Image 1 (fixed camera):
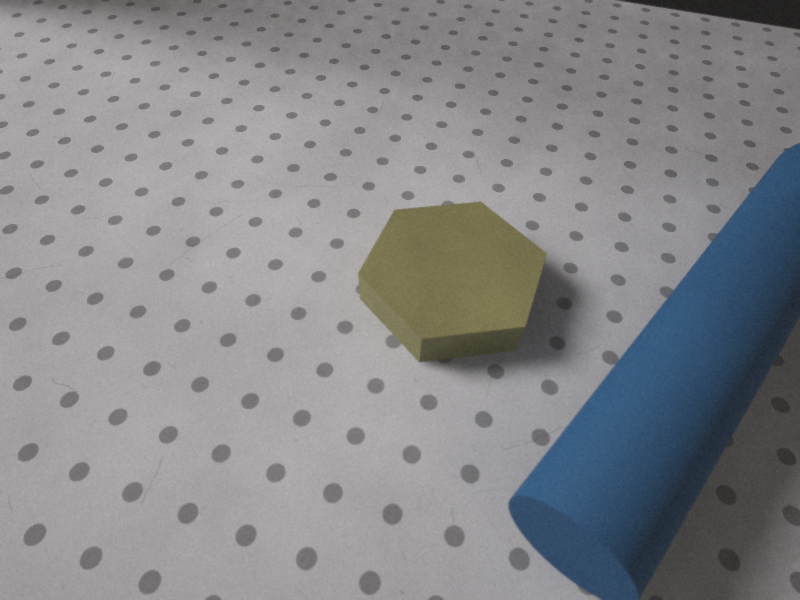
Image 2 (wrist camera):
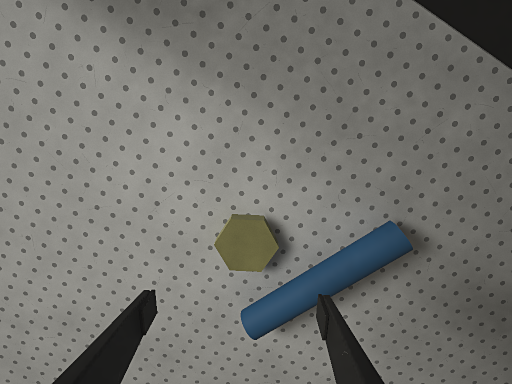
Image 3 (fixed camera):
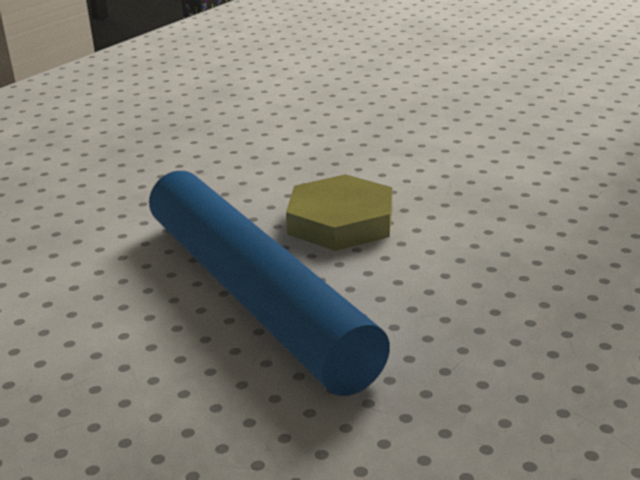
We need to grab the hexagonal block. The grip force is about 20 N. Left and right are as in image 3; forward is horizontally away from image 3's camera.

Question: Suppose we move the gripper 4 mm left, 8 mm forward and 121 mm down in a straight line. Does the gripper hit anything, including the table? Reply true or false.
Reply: false
